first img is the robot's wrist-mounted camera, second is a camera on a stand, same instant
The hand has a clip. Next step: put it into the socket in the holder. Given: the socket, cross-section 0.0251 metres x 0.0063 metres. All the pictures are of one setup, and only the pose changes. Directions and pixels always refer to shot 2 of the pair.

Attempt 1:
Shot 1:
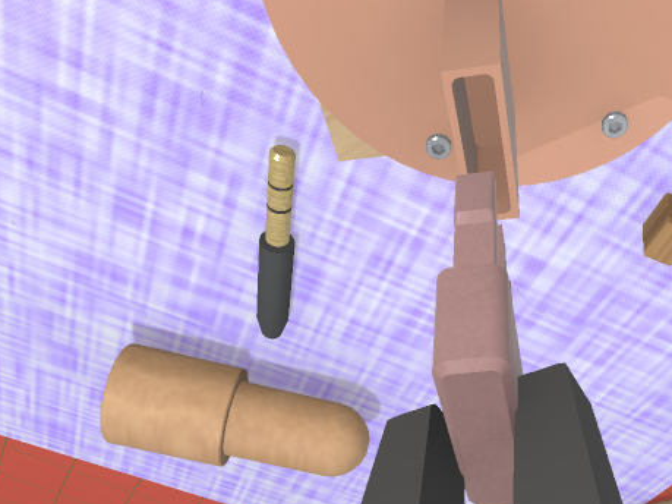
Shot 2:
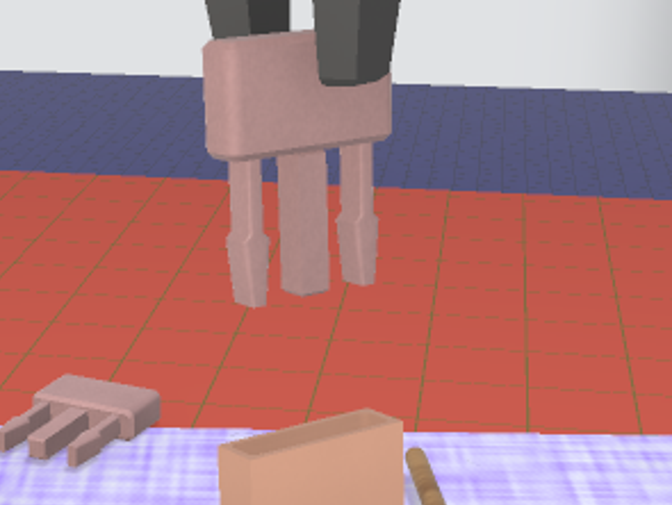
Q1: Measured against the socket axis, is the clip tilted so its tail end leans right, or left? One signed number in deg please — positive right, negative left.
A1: 0
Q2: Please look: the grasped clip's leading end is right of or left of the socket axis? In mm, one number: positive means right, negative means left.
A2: -0.2
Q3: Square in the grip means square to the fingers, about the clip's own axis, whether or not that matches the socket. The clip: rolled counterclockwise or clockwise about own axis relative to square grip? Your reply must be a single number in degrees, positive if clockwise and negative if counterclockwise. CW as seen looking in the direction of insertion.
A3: 19
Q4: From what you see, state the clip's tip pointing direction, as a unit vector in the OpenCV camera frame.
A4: [0.06, 0.95, 0.31]

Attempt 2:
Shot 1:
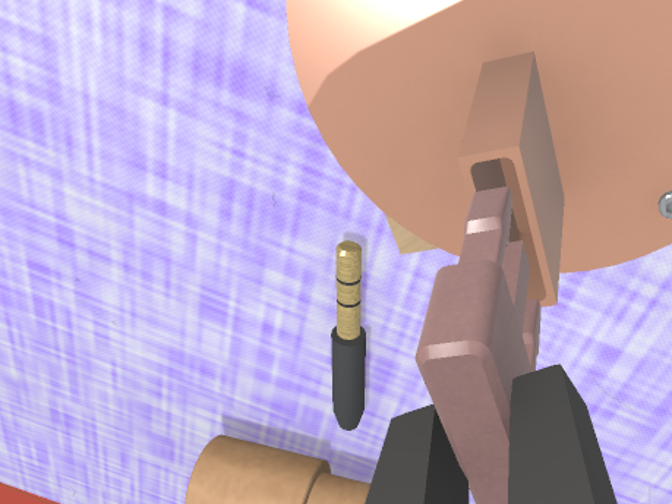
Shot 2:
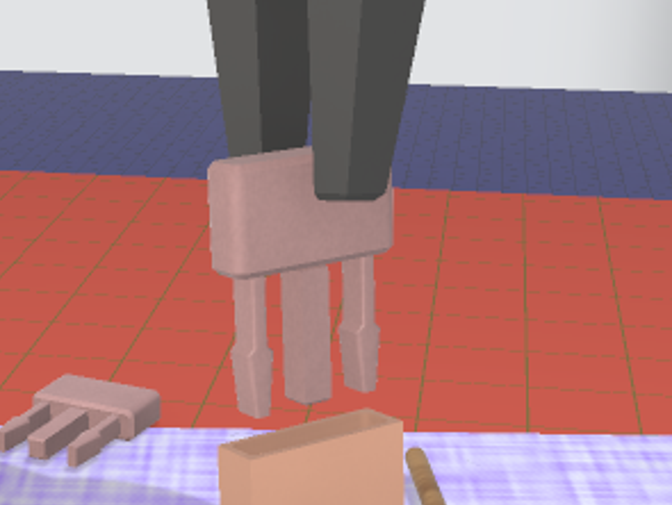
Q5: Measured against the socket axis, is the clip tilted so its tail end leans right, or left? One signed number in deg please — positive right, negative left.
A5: 0
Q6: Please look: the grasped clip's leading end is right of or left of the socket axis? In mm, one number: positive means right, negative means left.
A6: -0.3
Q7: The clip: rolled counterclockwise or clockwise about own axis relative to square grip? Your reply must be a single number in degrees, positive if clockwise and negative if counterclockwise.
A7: 12
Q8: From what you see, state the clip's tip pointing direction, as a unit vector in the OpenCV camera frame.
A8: [0.06, 0.95, 0.31]

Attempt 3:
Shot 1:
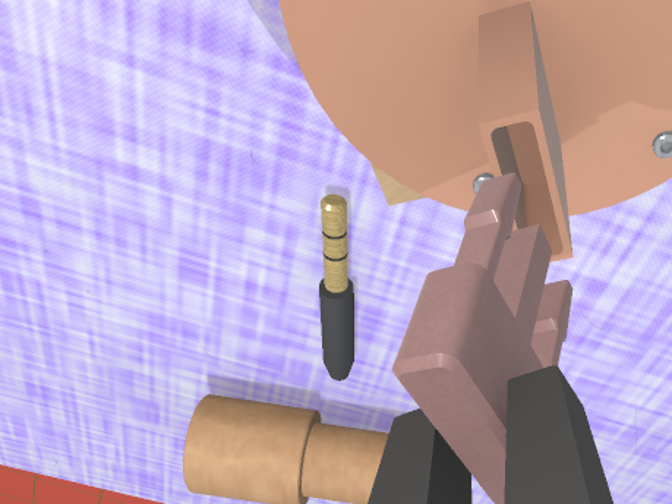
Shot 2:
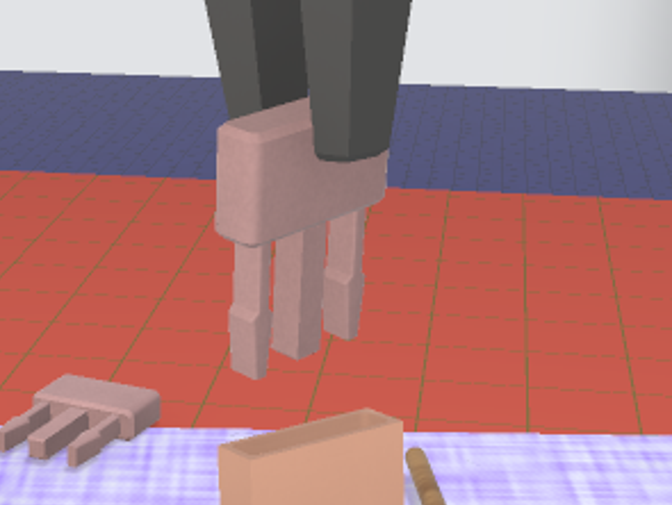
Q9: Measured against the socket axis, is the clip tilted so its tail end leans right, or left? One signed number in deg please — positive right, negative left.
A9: 4
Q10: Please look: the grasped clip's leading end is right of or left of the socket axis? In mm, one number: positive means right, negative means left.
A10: -1.9
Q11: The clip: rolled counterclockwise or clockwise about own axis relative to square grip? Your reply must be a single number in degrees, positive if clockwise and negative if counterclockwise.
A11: 1
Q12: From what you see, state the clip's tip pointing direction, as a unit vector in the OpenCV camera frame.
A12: [0.00, 0.87, 0.49]

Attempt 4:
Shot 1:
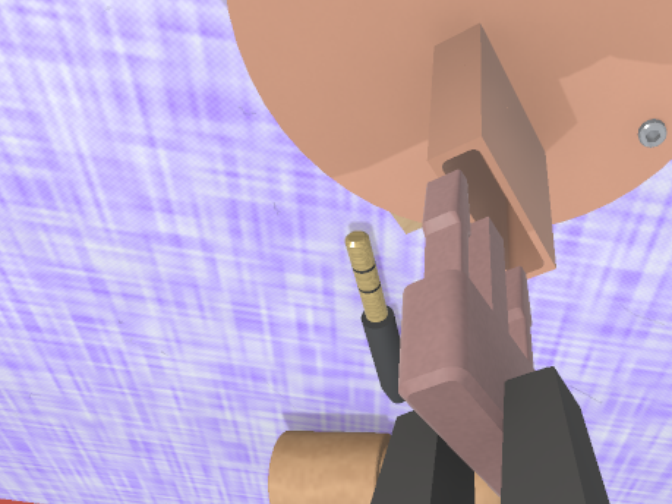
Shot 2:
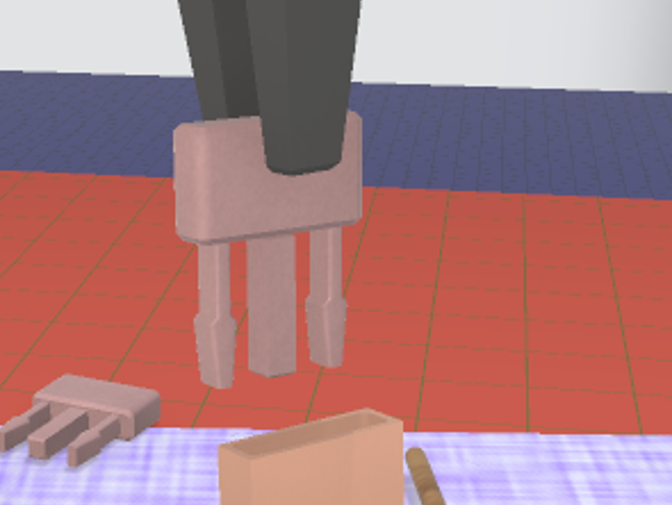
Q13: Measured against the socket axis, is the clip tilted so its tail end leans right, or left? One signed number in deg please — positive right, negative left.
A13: 1
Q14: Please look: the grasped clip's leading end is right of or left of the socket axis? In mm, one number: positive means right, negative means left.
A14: -5.3
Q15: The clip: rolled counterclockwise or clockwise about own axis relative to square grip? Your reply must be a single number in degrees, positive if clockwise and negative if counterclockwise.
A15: 0
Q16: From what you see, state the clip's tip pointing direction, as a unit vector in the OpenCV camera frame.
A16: [0.03, 0.95, 0.30]

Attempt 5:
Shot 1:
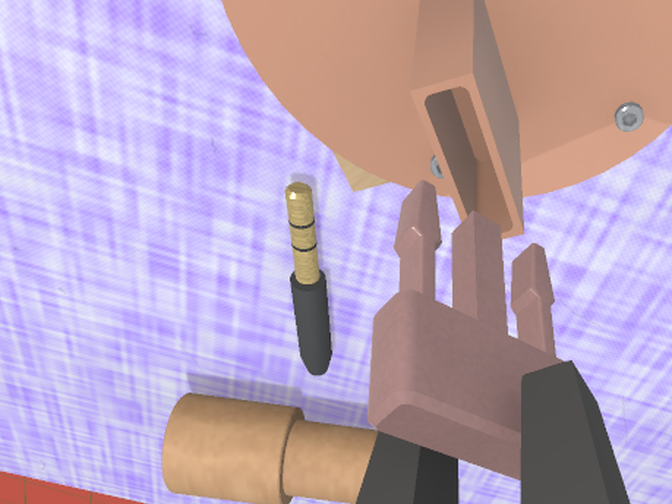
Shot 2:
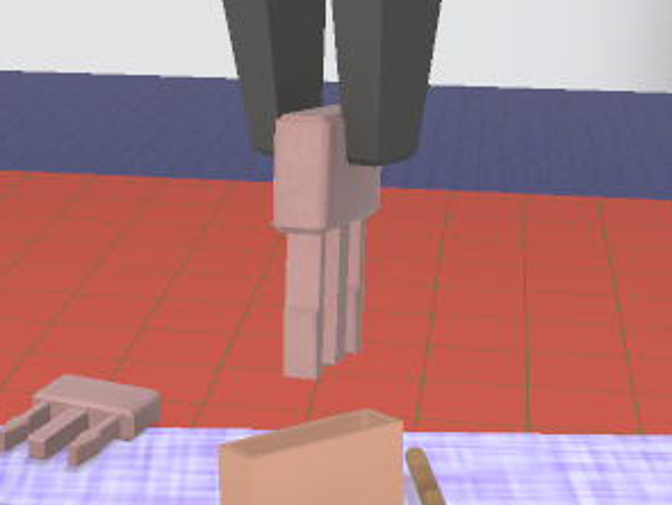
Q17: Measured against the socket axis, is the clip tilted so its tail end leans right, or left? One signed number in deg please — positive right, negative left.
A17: 4
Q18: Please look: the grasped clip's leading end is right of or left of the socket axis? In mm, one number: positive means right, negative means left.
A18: 2.0
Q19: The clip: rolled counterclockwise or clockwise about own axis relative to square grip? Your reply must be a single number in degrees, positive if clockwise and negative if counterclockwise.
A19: -26
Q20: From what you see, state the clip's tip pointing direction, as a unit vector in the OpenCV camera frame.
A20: [-0.01, 0.96, 0.26]

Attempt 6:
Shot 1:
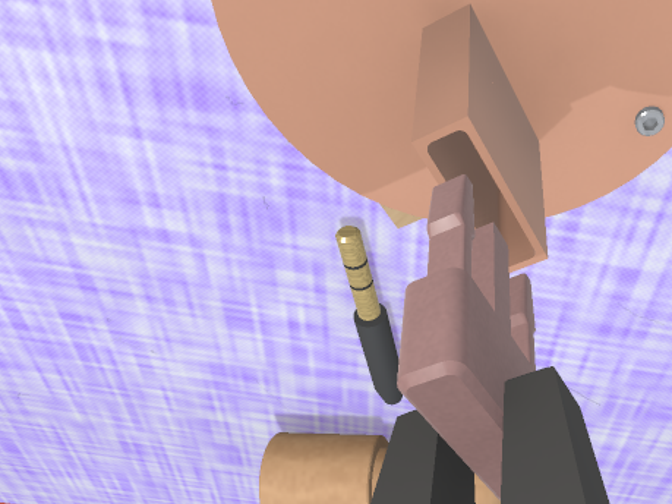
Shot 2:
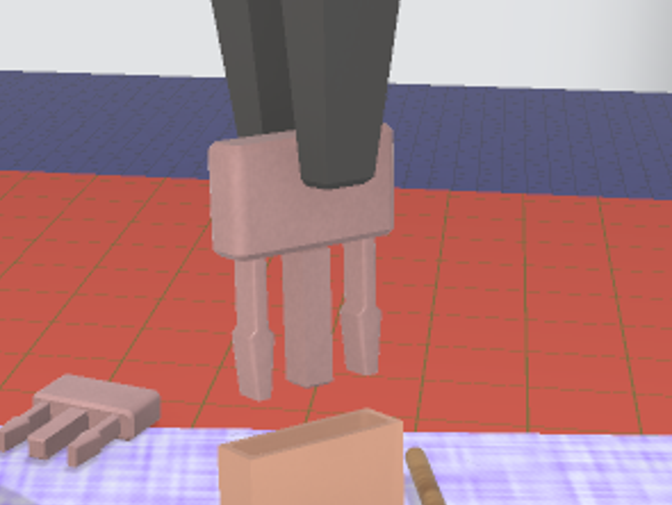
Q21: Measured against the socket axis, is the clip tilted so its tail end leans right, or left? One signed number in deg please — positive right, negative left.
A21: 0
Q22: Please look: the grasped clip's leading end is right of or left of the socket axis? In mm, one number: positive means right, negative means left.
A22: 0.0
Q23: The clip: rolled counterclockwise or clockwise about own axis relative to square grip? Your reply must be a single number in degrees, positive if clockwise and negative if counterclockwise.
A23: 0
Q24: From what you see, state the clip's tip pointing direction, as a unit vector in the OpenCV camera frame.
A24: [0.06, 0.95, 0.31]
